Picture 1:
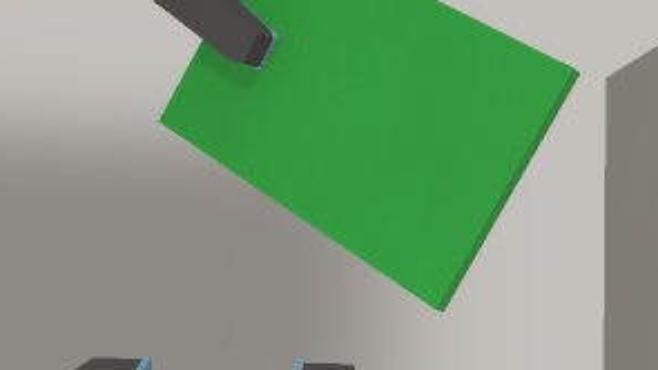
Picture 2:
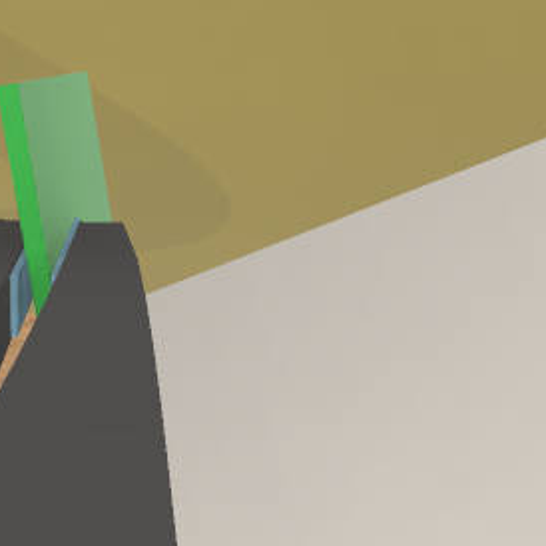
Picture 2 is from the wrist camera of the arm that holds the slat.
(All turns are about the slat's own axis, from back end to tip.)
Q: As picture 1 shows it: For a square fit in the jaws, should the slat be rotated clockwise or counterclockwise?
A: Counterclockwise

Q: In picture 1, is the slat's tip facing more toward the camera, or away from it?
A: Toward
